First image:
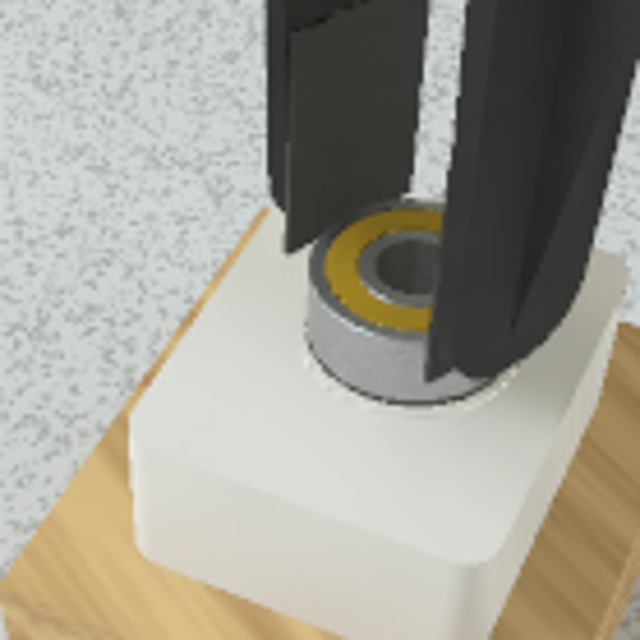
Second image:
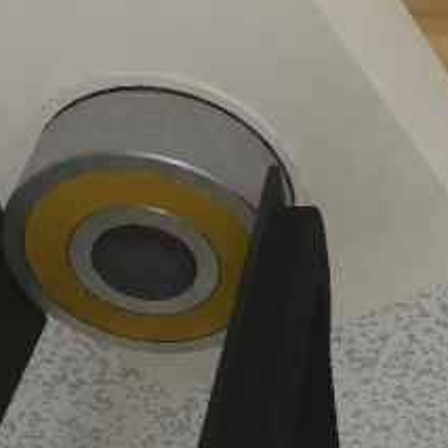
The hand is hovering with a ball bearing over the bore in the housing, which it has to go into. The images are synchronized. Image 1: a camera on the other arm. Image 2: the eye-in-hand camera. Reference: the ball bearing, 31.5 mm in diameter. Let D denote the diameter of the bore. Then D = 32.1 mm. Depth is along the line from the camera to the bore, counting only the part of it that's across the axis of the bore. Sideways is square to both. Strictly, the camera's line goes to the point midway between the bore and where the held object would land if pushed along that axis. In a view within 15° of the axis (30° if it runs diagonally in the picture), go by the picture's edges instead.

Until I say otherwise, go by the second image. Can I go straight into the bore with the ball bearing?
Yes. It's lined up and straight, so push it straight in.
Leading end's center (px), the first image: (410, 325)
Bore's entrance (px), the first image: (410, 328)
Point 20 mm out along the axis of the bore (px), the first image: (422, 229)
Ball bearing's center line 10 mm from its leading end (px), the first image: (415, 276)
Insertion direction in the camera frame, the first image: [0.01, 0.63, 0.77]
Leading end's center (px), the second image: (164, 199)
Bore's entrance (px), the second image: (167, 197)
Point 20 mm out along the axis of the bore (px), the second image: (125, 310)
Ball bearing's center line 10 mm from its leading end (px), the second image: (147, 253)
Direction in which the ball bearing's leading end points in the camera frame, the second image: [-0.04, -0.68, 0.73]
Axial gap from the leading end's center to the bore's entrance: 0.7 mm
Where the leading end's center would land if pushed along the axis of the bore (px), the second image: (165, 196)
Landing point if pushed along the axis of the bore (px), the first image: (410, 329)
